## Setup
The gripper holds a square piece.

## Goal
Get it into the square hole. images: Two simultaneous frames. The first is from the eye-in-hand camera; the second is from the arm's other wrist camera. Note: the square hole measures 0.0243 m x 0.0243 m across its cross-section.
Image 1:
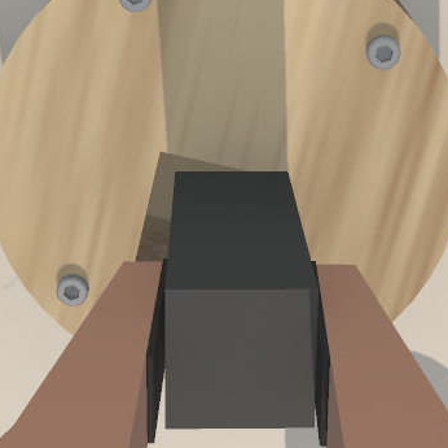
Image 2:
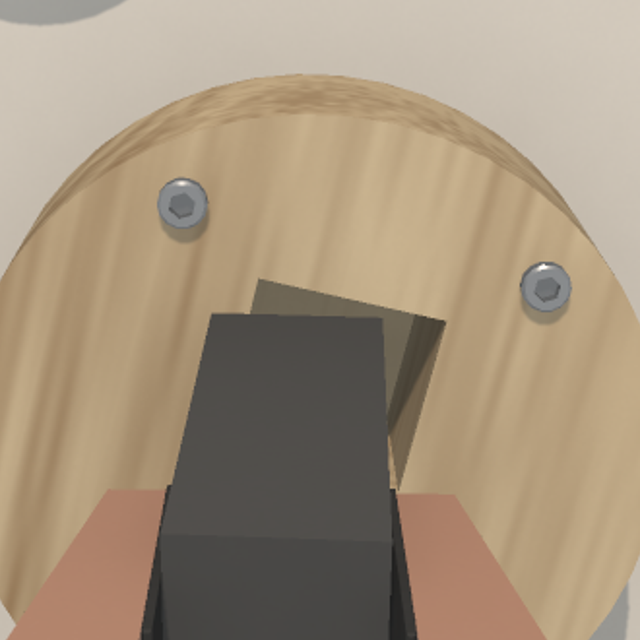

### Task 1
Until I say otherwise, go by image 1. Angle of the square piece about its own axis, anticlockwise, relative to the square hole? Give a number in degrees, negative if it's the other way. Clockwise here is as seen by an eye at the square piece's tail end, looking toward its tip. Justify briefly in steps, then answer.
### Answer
Across its tip, its midline runs from [175, 224] to [286, 224]
Matched to the square hole, that would run from [176, 213] to [285, 236]
So it's rolled about 13° anticlockwise
=> +13
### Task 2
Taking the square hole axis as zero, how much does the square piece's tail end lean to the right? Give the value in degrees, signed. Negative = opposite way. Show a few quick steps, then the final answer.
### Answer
Tip at [231, 224]
50 mm back along its center line: [240, 352]
If it were straight, that would be at [226, 370]
The difference has a component of 13.0 px to the right
At about 6.98 px/mm, that's 13.0 / 6.98 = 1.9 mm
Its tail end leans asin(1.9 / 50) = 2° that way, so its tip points to the left
=> +2
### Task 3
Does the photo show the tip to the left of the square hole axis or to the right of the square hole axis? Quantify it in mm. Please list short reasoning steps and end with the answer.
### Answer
Tip at [231, 224], square hole at [208, 223]
Gap along the axis ≈ 1.2 mm
Pushed straight in, it lands at [231, 222]
Its miss has a component of 22.5 px to the right
Scale that way ≈ 5.2 px/mm
Offset = 22.5 / 5.2 = 4.3 mm
=> Right, 4.3 mm
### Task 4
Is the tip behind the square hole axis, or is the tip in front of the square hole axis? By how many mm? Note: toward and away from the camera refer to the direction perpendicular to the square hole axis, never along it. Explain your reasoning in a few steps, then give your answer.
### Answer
Image 1: tip at [231, 224], square hole at [208, 223]
Image 2: tip at [295, 392], square hole at [329, 387]
Let g be the gap along the axis, d the offset away from image 1's camera, and s the offset to the right in image 1
s ≈ 4.3 mm
In image 1 it looks -0.1 mm out along the axis: 0.41 g + 0.91 d - 0.02 s = -0.1
In image 2 it looks 0.4 mm out along the axis: 0.38 g - 0.92 d - 0.12 s = 0.4
Solving: g = 1.1 mm, d = -0.5 mm
=> In front, 0.5 mm
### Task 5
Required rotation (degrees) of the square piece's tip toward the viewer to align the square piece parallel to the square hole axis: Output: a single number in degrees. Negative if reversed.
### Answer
+3
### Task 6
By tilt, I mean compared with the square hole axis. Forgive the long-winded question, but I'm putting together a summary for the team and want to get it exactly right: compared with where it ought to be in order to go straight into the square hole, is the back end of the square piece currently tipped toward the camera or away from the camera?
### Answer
Toward
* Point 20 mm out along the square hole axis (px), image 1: [204, 271]
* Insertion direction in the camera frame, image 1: [0.01, -0.27, 0.96]
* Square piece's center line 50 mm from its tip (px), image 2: [275, 623]
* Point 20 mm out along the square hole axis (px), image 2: [334, 455]
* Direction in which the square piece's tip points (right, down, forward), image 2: [0.05, -0.32, 0.95]
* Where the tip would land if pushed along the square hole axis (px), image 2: [295, 389]
